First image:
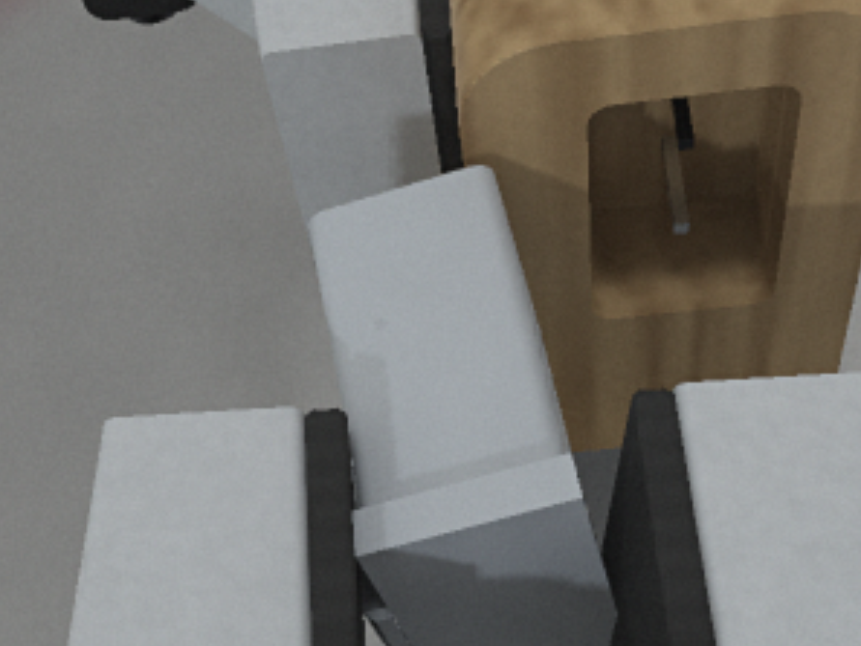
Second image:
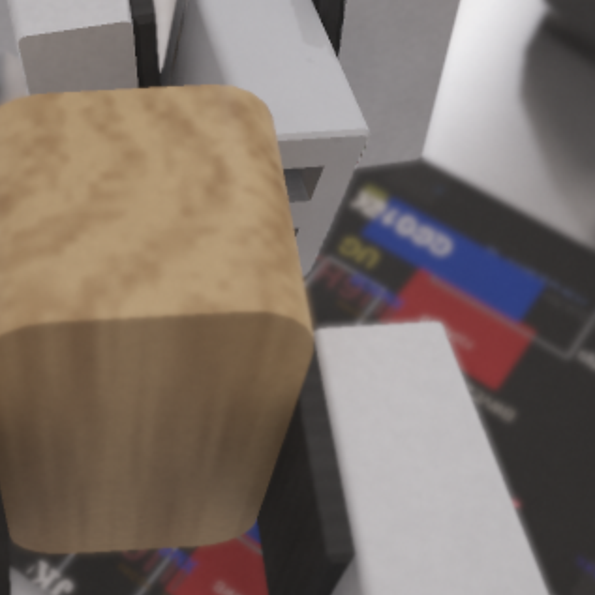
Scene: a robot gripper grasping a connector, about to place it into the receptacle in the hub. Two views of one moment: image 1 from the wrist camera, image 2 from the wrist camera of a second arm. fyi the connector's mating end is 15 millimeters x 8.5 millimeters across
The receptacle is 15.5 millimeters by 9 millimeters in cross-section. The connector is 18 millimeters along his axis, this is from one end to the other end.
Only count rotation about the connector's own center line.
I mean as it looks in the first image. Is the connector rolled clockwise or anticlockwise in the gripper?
Anticlockwise
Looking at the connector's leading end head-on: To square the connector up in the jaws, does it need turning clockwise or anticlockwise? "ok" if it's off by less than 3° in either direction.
Anticlockwise
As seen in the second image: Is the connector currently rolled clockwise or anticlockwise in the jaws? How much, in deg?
Clockwise, 12°
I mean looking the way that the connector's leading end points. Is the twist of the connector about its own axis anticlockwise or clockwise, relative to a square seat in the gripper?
Anticlockwise
